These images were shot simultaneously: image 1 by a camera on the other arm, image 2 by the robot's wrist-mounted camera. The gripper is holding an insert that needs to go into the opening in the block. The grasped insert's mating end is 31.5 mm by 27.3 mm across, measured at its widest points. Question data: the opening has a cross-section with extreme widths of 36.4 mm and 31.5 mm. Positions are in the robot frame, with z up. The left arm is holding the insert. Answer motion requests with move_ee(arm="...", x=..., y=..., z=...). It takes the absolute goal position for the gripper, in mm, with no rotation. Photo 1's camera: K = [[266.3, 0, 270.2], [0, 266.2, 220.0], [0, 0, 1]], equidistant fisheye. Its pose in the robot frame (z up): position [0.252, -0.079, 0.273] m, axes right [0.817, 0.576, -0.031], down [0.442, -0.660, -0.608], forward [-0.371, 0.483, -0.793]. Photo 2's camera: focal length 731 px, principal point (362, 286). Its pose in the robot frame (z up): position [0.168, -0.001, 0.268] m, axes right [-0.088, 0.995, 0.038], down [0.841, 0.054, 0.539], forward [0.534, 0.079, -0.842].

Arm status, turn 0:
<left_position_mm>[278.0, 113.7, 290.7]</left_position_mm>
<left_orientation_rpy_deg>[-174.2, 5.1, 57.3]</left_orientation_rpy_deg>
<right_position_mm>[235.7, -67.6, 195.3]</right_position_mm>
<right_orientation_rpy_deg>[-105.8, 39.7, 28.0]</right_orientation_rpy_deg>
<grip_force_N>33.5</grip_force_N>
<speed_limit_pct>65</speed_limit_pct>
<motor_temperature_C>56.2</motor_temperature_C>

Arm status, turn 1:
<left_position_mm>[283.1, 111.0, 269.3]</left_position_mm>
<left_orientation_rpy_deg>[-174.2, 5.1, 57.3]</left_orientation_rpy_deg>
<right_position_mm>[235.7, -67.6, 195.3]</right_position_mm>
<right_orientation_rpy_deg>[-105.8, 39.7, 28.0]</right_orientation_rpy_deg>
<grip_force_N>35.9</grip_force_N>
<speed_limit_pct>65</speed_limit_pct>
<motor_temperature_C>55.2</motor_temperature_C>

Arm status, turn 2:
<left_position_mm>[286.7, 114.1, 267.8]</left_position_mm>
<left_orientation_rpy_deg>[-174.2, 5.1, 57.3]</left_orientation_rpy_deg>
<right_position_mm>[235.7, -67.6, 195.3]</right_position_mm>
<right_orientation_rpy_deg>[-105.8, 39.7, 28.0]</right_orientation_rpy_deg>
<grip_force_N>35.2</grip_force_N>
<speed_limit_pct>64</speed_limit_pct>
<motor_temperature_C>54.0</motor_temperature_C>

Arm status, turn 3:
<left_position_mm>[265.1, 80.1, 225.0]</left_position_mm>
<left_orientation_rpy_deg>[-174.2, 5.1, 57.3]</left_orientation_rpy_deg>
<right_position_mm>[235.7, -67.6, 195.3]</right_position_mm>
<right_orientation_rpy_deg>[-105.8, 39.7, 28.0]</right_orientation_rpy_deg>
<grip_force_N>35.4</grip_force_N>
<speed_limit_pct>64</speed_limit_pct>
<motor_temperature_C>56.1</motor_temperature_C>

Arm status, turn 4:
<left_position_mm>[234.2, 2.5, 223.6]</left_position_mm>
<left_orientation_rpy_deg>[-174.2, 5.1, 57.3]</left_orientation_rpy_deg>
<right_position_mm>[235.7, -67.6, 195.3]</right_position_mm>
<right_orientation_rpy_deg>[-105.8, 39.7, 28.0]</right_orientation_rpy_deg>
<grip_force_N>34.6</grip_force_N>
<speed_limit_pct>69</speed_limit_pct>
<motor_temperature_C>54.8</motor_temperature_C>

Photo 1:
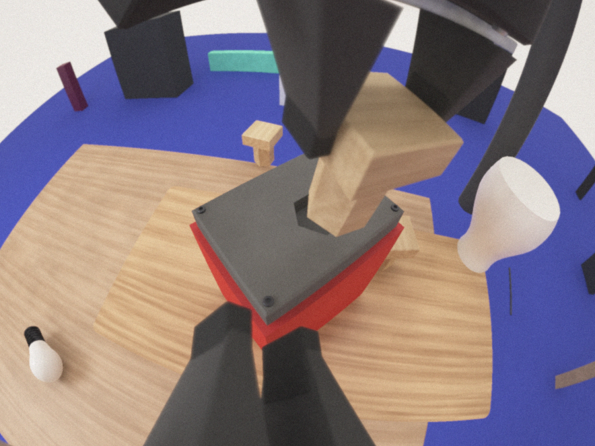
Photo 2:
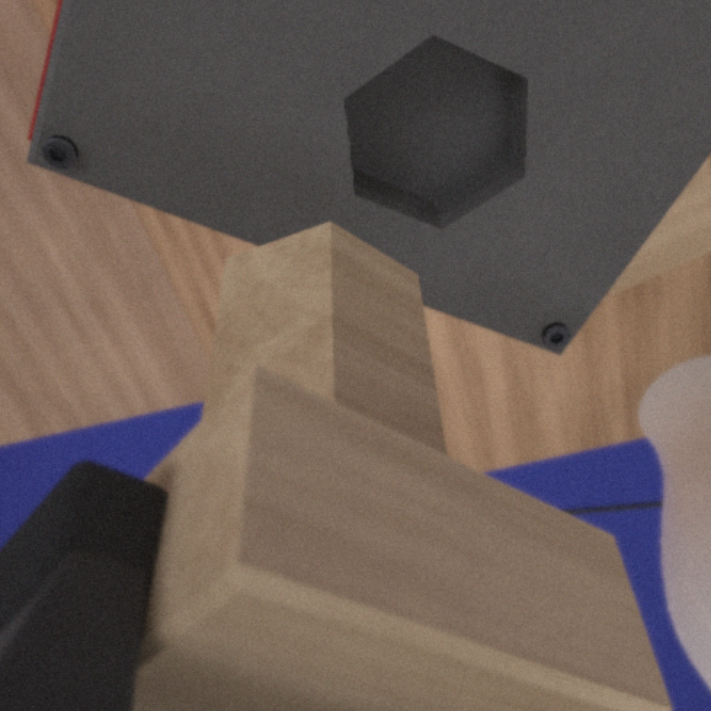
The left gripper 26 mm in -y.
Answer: move_ee(arm="left", x=234.2, y=-23.5, z=223.6)
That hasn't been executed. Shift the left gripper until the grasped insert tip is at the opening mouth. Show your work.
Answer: Now at [234.2, 2.5, 223.6]
Move by [-14.9, 20.0, -31.5]
x: 234.2 - 14.9 = 219.3
y: 2.5 + 20.0 = 22.5
z: 223.6 - 31.5 = 192.1
Answer: move_ee(arm="left", x=219.3, y=22.5, z=192.1)
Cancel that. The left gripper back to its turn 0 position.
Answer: move_ee(arm="left", x=278.0, y=113.7, z=290.7)
